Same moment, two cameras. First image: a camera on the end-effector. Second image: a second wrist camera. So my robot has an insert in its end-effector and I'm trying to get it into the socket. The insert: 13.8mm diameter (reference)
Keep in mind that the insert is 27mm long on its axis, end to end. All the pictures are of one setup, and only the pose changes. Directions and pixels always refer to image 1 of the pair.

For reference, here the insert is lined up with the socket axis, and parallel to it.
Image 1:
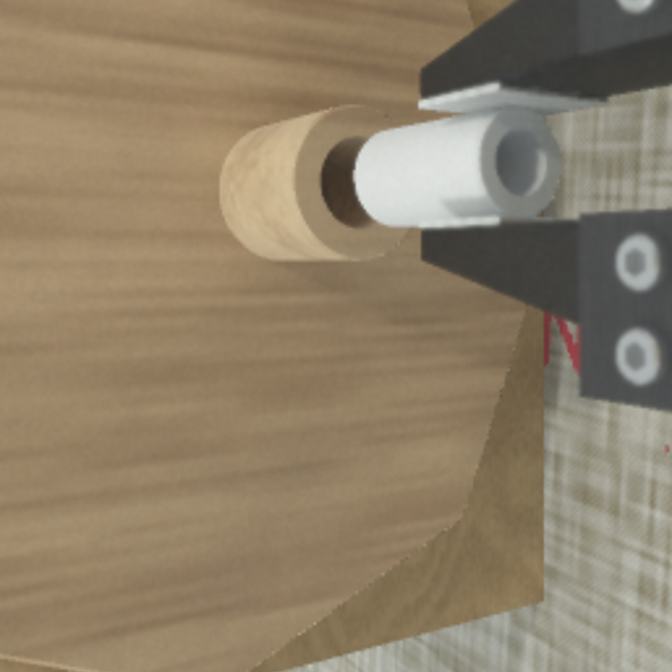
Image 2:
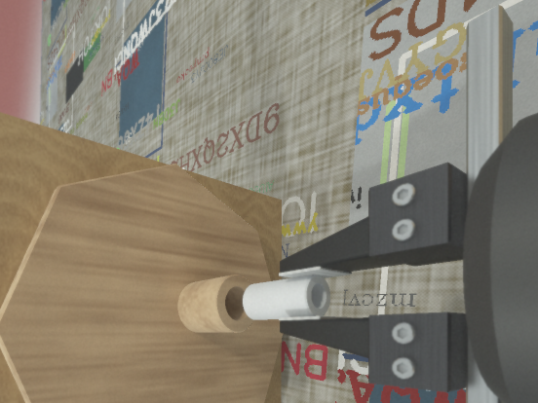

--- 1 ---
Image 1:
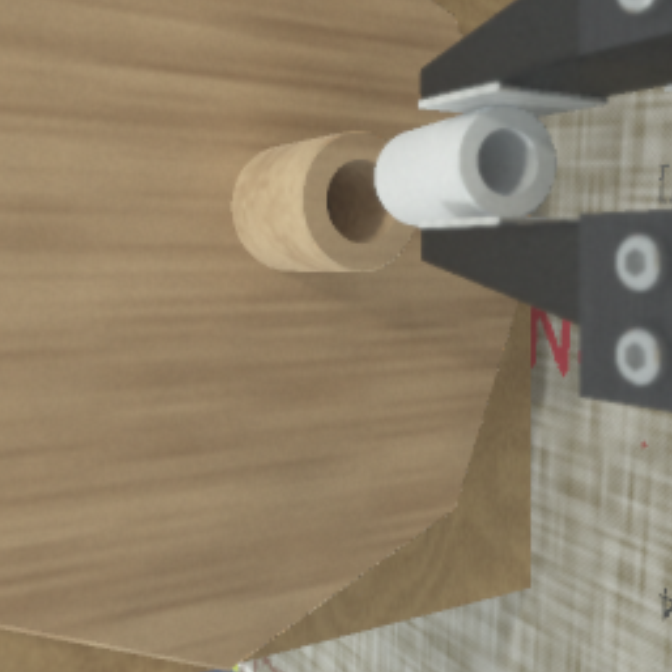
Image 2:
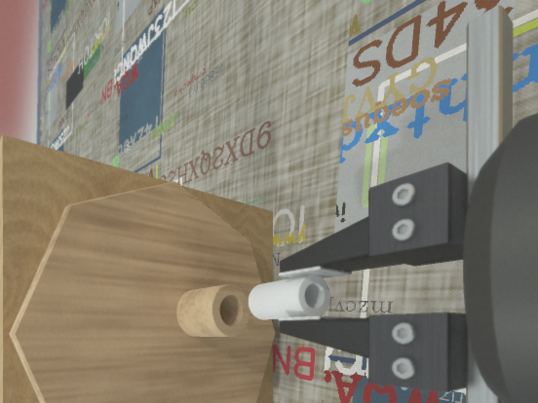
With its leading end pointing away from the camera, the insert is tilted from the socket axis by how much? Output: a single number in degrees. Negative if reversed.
13
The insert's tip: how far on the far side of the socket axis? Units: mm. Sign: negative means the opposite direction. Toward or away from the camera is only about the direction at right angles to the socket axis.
-3.9
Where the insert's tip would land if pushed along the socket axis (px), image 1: (341, 187)
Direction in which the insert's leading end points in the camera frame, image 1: [-0.36, -0.01, 0.93]
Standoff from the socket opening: 21.6 mm

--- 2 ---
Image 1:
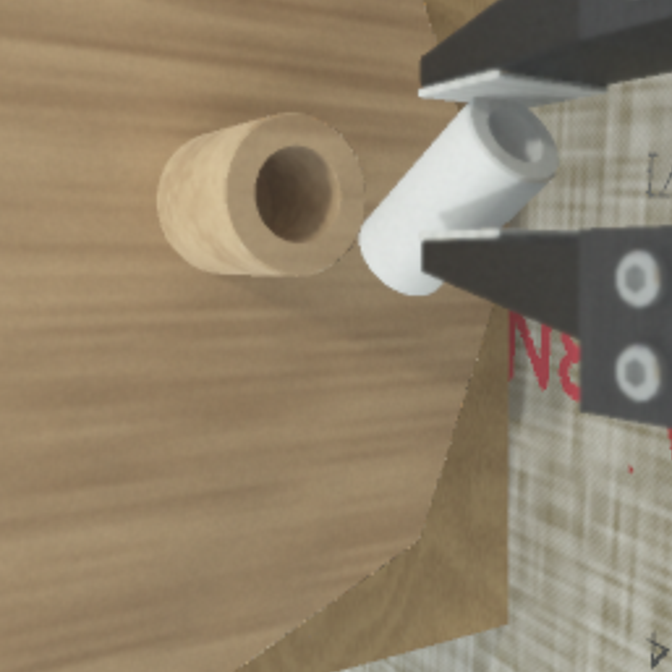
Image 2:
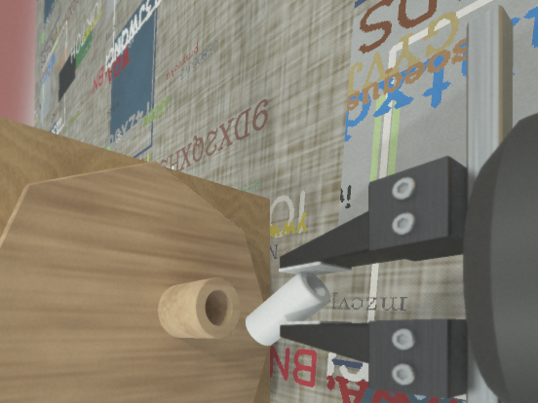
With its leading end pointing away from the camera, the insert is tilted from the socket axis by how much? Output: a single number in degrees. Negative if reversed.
-5
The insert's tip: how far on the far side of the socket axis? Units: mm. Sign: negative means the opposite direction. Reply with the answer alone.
9.8
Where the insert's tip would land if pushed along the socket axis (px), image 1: (360, 254)
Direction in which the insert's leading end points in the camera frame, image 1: [-0.50, 0.53, 0.69]
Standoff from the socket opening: 10.9 mm

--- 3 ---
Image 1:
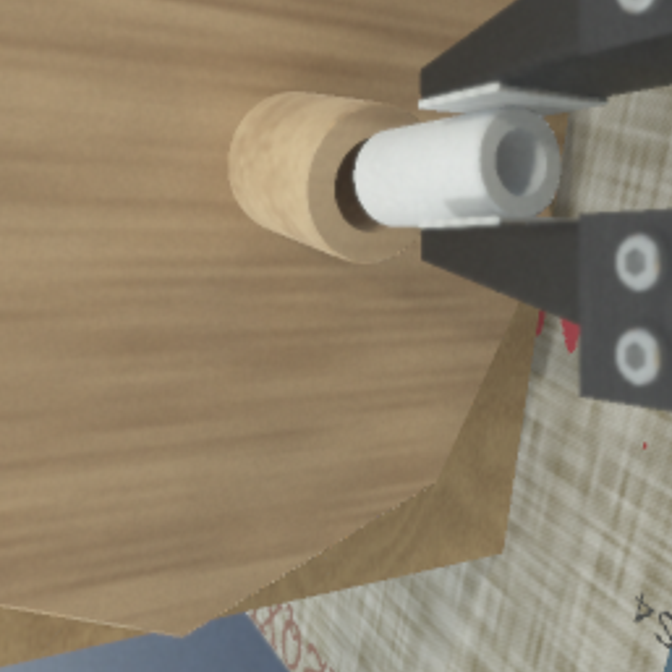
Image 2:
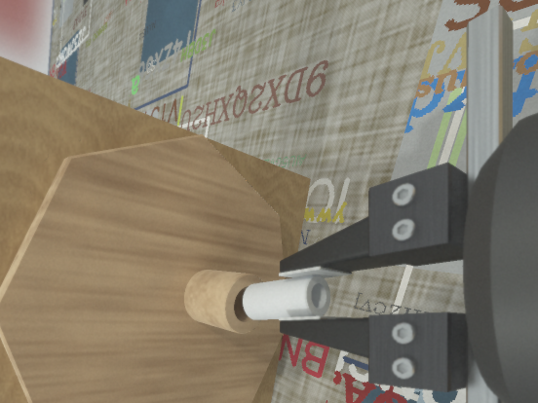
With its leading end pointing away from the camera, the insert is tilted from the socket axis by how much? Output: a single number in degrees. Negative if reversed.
2
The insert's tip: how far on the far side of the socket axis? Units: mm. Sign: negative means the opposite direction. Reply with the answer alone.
1.0
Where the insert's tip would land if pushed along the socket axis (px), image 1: (384, 175)
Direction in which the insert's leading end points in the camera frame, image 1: [-0.55, 0.00, 0.83]
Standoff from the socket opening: 2.9 mm

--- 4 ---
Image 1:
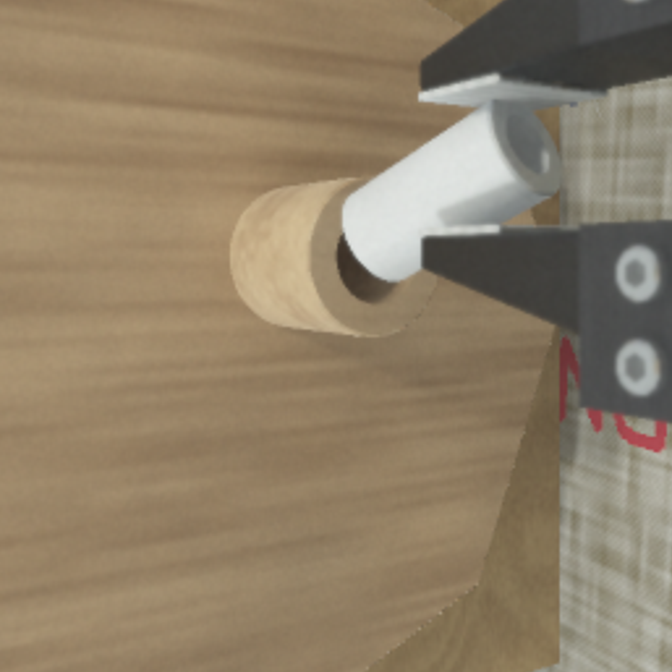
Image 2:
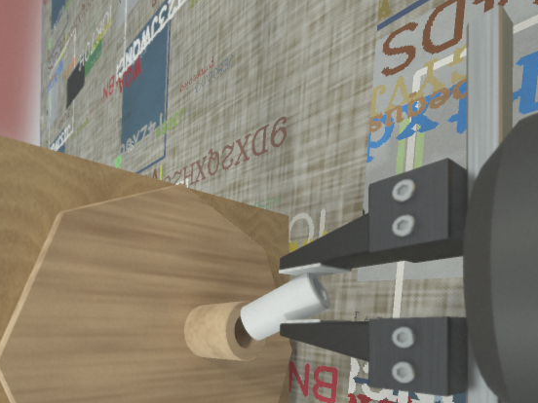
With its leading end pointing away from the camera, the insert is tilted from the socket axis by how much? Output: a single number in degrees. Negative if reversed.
-15
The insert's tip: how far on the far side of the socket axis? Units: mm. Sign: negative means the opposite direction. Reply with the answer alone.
-3.1
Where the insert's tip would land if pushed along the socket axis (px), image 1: (359, 236)
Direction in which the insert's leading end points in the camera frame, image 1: [-0.68, 0.40, 0.62]
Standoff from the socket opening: 5.4 mm
